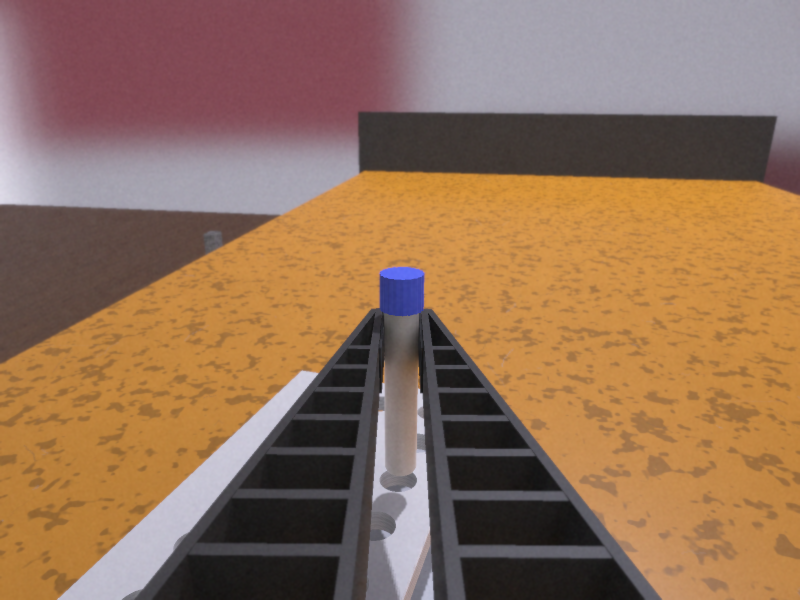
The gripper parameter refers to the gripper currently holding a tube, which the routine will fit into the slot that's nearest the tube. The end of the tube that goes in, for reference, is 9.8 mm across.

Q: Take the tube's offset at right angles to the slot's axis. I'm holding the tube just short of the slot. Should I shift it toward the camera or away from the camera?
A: I should shift it away from the camera.
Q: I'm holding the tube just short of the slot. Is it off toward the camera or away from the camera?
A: It's off toward the camera.
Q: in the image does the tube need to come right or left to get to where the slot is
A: left
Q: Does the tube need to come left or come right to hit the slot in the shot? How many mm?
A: Left, 0.7 mm
